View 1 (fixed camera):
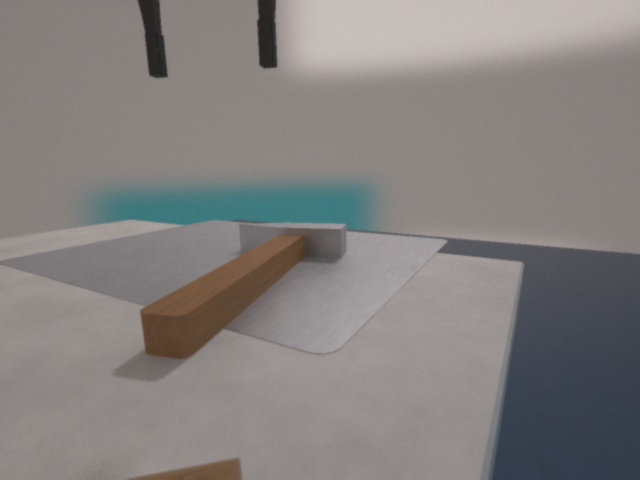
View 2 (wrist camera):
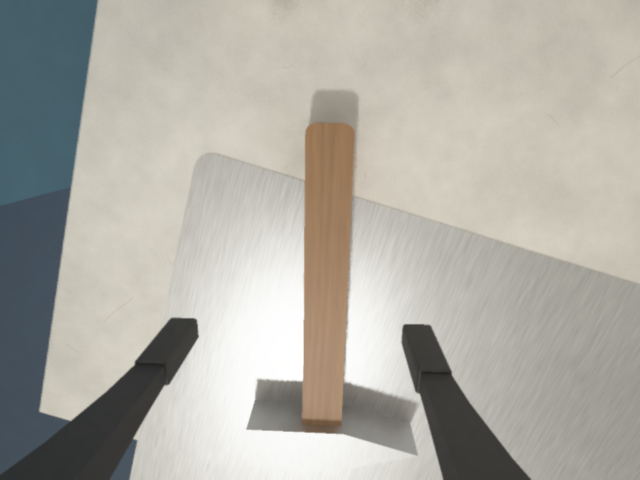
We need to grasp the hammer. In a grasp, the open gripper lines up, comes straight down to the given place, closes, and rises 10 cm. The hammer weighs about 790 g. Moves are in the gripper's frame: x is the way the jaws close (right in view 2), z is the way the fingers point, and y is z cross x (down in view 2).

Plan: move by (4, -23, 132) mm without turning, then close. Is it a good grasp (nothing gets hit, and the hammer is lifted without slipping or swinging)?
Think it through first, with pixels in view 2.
Open fingertips: (272, 185) and (375, 186)
Their height above the table: 17 mm
Way in: clear.
The fingers overlap it by 6 mm from their tips.
Width at the pads: 27 mm
Once gripped, the pads press on it head-on.
Weight: about 790 g
Center of mass: (316, 420), 173 mm horizontally from the middle of where it's gripped
That's more twist than the pads can resist.
Answer: No.

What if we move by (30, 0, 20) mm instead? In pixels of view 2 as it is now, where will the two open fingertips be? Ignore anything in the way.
(300, 302) and (479, 306)

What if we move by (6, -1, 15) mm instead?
(229, 305) and (411, 309)

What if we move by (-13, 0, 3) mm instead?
(160, 322) and (357, 327)
